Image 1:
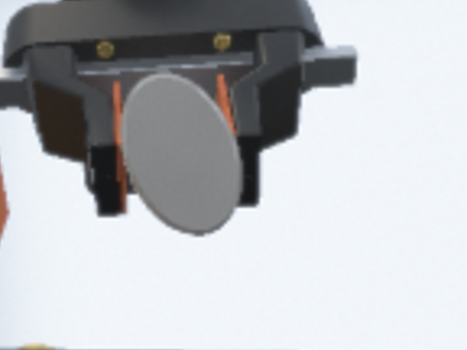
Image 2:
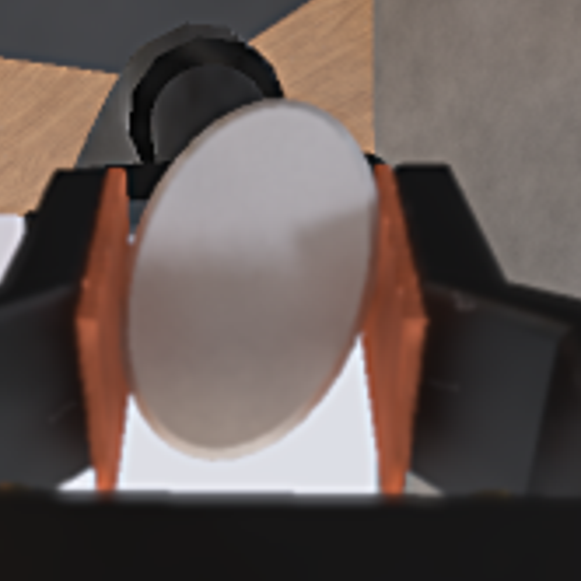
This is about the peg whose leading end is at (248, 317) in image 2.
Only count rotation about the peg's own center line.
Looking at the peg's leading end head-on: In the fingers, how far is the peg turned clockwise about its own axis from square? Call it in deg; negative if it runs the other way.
-18
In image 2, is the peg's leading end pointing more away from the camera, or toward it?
away
